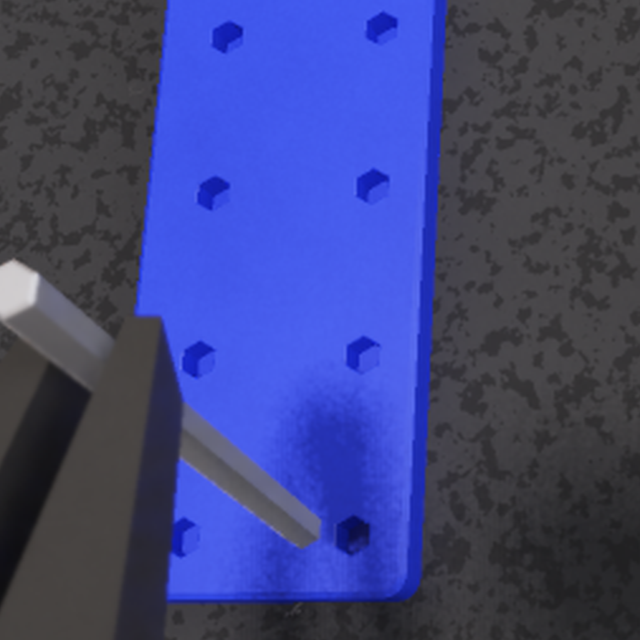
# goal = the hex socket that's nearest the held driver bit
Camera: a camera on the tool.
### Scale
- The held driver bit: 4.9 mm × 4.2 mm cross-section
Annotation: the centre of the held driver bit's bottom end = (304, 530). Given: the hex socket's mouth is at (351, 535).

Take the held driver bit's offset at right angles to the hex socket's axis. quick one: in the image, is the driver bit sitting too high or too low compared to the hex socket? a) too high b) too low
b
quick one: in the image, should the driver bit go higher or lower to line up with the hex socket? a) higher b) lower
a
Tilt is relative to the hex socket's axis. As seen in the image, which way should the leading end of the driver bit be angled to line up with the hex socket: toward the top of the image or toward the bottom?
top
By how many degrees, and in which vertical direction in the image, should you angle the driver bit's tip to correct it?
7° up
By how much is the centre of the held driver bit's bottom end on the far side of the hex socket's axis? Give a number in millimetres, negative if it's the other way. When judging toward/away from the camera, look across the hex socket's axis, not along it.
-0.8
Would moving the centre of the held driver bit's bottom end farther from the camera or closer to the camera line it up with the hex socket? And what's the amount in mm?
0.8 mm farther
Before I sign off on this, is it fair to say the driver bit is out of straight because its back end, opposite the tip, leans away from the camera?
No
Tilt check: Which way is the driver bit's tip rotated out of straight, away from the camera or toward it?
The tip is rotated 2° away from the camera.
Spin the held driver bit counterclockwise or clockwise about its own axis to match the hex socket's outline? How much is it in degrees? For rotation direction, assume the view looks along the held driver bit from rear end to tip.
0°
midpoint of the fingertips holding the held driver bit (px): (114, 350)
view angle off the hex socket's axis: 19°
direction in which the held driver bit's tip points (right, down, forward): [0.06, 0.39, 0.92]
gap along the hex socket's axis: 19.8 mm
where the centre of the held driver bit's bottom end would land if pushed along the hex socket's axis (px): (353, 546)
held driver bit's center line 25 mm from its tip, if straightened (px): (225, 504)
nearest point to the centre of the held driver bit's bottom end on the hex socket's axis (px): (302, 517)
